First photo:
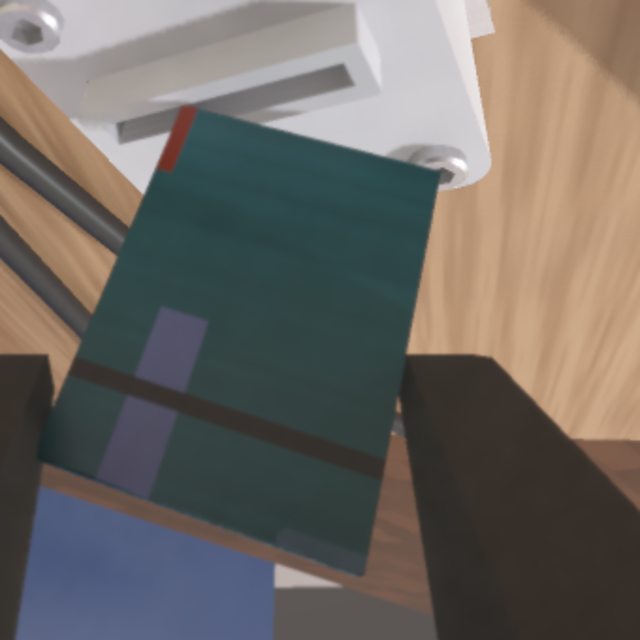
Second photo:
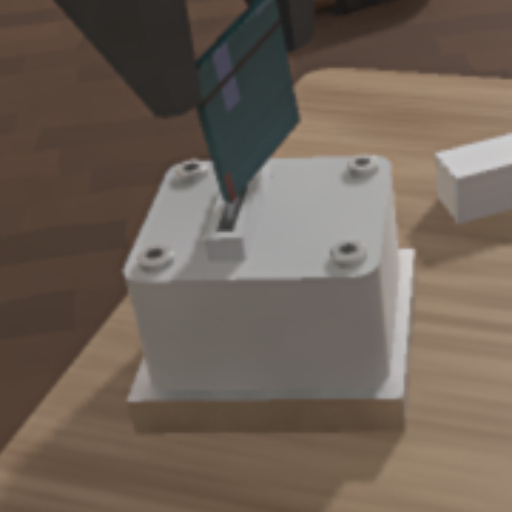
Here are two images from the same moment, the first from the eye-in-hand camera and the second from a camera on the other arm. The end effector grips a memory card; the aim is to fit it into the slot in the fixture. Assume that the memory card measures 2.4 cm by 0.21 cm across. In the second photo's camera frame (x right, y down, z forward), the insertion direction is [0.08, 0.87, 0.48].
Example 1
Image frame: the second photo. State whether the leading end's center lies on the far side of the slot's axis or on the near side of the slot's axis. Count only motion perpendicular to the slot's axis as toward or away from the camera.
far side
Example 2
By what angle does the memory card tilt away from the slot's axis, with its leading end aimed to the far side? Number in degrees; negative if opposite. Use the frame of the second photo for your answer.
+14
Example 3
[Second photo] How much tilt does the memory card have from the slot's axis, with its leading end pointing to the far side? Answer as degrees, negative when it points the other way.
+14
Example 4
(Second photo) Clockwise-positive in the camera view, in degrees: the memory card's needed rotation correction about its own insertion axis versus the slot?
-26°
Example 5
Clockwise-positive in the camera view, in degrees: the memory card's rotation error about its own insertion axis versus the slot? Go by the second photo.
26°
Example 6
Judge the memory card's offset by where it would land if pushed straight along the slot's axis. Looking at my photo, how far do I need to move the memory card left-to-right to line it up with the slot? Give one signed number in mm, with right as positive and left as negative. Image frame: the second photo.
-5.7 mm
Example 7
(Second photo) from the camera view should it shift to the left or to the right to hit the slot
to the left
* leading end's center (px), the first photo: [307, 141]
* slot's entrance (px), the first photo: [221, 107]
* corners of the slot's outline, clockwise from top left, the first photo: [102, 126], [343, 62], [355, 85], [119, 144]
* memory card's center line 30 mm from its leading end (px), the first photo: [200, 486]
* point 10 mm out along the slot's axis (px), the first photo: [211, 196]
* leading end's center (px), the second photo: [263, 160]
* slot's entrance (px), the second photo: [237, 193]
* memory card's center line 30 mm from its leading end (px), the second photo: [233, 38]
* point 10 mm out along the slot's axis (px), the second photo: [229, 147]
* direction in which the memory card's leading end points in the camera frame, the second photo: [0.10, 0.73, 0.68]
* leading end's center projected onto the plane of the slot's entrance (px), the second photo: [265, 173]
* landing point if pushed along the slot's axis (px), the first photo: [307, 117]
